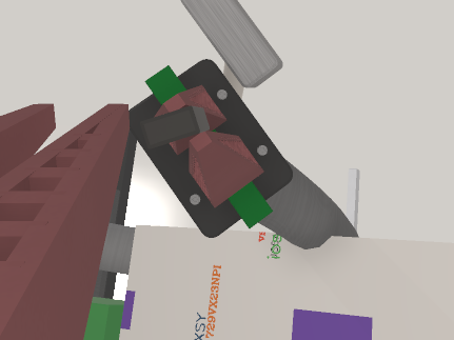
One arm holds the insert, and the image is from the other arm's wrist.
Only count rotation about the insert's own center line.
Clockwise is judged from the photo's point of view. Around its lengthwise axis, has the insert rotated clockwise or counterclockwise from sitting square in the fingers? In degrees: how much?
Clockwise, 18°
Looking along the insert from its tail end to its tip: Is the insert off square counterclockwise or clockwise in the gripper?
Counterclockwise
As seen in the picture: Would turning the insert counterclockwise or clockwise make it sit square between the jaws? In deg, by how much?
Counterclockwise, 18°
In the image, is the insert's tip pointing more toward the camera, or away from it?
Toward
